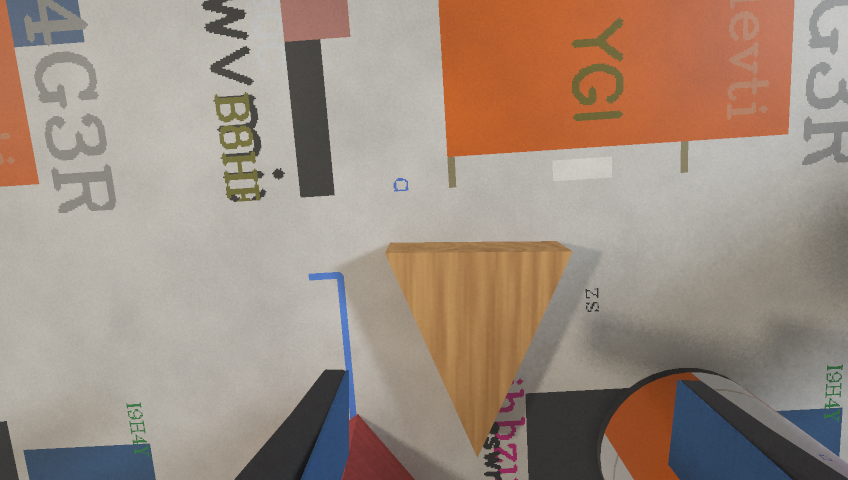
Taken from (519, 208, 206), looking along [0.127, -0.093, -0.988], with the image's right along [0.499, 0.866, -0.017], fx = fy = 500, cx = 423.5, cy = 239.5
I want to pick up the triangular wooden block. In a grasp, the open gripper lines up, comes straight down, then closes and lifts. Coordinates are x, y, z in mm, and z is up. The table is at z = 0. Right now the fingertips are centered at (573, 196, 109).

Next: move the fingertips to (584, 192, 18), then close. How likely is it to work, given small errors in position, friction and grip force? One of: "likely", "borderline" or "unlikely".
likely

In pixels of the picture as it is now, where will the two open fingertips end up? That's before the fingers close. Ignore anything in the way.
(393, 324) and (565, 329)

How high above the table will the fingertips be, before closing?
18 mm

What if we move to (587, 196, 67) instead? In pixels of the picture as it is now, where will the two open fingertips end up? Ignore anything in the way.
(397, 381) and (625, 388)

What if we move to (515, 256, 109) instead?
(465, 2) and (836, 10)

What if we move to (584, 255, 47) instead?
(555, 261) and (765, 266)

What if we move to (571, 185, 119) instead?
(285, 458) and (641, 469)
